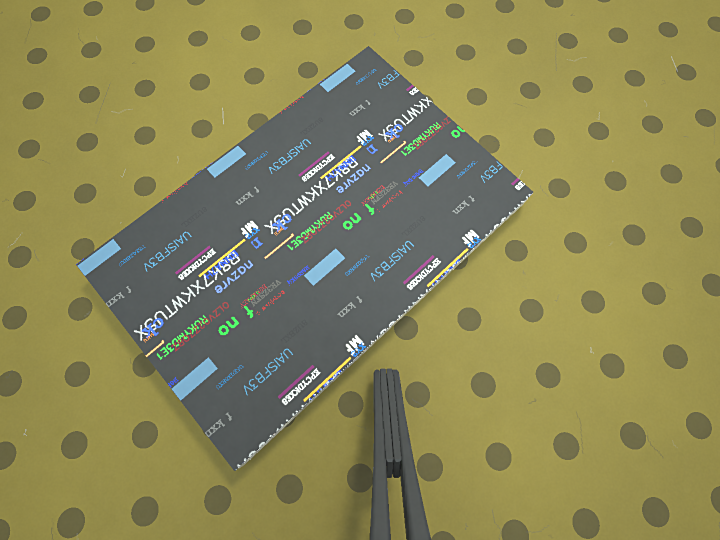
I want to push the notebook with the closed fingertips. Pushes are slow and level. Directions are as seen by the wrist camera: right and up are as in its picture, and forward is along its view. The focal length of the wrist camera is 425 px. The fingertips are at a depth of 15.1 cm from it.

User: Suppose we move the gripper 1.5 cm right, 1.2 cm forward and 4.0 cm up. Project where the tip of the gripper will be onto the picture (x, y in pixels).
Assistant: (421, 264)

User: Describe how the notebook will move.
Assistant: It slides, and turns counterclockwise by about 10° (seen from above).
